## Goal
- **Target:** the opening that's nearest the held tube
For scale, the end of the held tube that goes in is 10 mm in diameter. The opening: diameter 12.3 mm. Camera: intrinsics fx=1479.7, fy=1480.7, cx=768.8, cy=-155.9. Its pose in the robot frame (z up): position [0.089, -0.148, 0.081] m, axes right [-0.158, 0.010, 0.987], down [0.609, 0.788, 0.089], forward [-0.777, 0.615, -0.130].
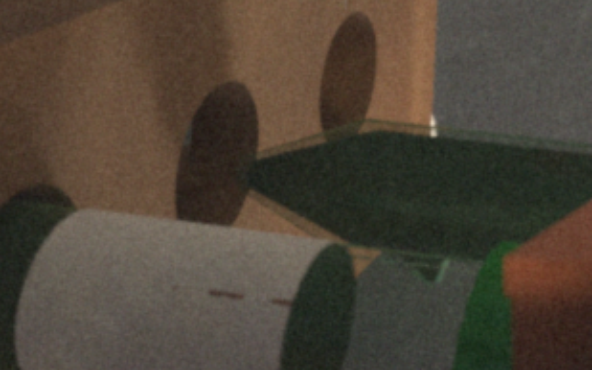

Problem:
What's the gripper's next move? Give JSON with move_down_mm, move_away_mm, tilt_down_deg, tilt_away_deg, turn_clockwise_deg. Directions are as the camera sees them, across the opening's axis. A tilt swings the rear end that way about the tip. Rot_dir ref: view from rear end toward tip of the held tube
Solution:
{"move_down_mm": -0.5, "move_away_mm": -0.2, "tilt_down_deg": 0, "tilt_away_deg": 0, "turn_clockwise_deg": 0}

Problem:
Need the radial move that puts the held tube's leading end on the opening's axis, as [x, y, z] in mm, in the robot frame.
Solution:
[-0.3, -0.4, 0.0]

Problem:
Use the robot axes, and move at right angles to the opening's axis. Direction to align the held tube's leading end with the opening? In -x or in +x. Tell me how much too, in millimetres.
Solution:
0.3 mm -x

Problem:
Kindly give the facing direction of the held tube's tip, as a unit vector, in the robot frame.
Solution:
[0.00, 0.00, -1.00]

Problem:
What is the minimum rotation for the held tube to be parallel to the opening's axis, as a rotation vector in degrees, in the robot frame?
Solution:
[0, 0, 0]
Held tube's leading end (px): (243, 172)
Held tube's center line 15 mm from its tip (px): (436, 196)
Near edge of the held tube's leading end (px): (235, 171)
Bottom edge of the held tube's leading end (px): (240, 189)
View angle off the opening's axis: 64 deg
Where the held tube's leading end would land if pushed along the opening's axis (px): (218, 169)
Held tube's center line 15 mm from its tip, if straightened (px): (436, 197)
